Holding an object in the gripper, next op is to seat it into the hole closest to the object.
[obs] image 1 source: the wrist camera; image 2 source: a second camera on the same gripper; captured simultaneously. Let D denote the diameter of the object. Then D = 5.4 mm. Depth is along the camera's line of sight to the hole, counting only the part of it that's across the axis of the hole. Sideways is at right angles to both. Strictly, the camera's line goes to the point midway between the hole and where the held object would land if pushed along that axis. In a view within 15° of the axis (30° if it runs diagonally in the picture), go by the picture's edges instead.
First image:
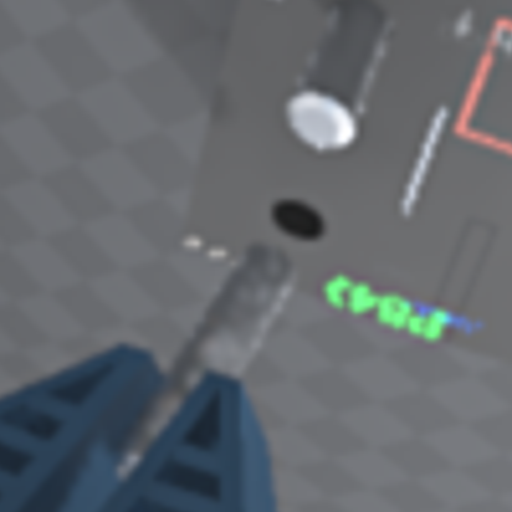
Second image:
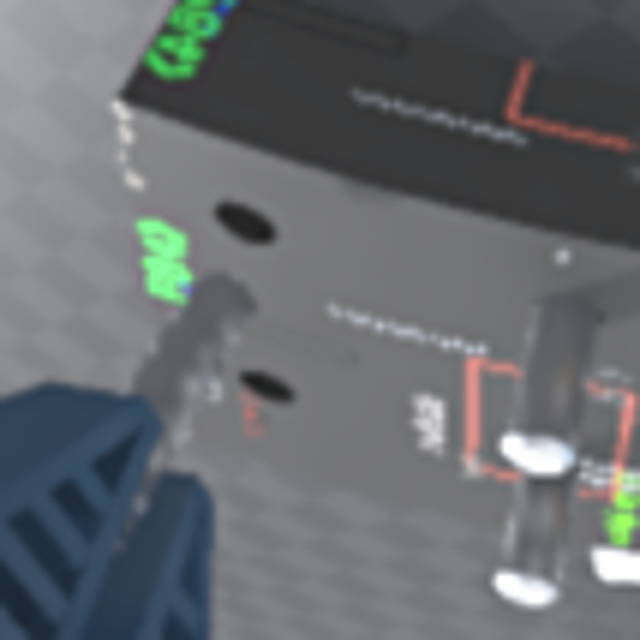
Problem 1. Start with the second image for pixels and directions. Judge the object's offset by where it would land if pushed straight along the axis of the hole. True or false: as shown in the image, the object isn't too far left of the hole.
True
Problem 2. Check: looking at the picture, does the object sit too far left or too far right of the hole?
Too far right
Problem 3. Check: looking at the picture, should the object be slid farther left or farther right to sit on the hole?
Farther left
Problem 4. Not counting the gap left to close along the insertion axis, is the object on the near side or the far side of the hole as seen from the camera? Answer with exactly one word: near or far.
near
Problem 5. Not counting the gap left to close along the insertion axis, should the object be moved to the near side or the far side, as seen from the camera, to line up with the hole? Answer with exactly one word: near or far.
far
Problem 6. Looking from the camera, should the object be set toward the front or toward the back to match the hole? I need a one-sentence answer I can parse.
It should be set toward the back.
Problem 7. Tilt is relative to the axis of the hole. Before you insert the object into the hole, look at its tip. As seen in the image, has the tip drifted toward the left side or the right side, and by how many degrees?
The right side, 5 degrees
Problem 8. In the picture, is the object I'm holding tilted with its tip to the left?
No
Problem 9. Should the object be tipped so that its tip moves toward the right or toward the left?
Its tip should move toward the left.
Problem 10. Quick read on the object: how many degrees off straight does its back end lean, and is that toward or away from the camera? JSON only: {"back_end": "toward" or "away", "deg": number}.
{"back_end": "toward", "deg": 7}
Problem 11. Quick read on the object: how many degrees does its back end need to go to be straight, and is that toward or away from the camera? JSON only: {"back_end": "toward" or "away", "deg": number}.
{"back_end": "away", "deg": 7}
